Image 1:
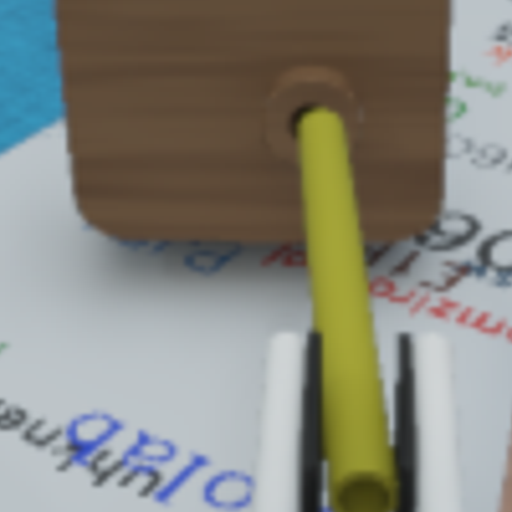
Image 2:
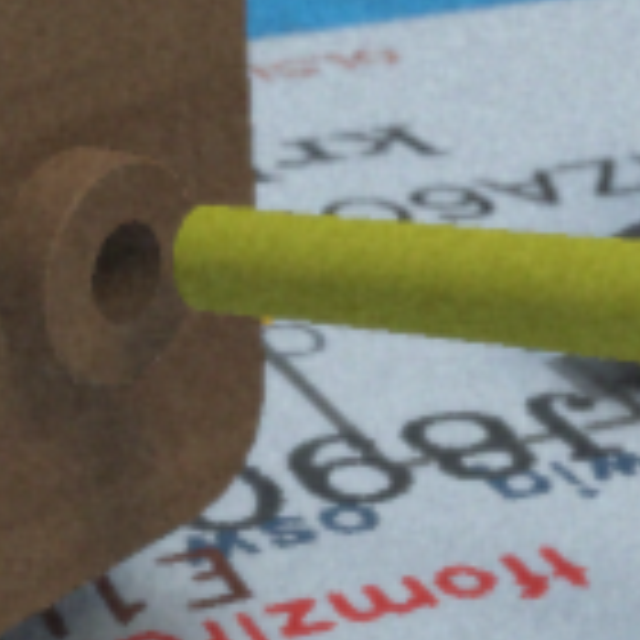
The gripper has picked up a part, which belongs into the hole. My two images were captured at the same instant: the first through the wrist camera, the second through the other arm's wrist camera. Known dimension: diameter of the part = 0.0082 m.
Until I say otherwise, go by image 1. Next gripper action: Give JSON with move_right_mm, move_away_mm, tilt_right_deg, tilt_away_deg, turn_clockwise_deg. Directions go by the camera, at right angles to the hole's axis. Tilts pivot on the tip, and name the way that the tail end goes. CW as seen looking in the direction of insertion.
{"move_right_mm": -1.9, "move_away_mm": 2.1, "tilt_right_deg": -4, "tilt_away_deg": 5, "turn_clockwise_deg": 0}
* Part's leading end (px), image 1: [321, 131]
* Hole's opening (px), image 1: [311, 124]
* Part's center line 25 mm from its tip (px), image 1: [327, 188]
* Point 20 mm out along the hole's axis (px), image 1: [307, 177]
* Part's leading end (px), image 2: [204, 257]
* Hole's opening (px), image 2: [127, 272]
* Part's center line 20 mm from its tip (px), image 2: [424, 279]
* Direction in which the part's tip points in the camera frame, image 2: [-0.78, 0.02, 0.63]
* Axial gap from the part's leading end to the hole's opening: 6.5 mm
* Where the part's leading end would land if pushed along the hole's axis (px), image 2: [142, 242]
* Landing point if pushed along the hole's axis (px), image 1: [322, 115]
